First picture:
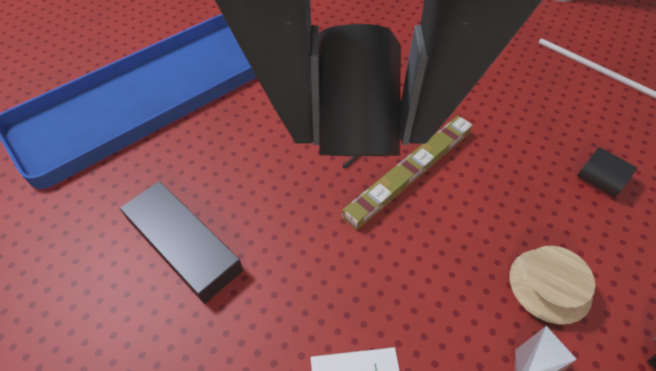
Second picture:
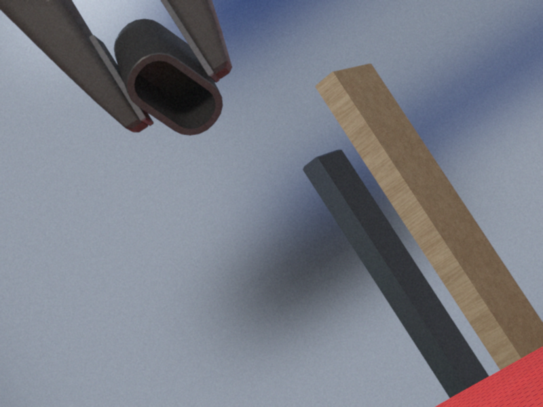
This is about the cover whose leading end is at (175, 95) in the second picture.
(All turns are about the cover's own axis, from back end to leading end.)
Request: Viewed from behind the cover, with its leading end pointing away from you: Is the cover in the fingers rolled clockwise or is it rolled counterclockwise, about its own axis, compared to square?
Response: Clockwise
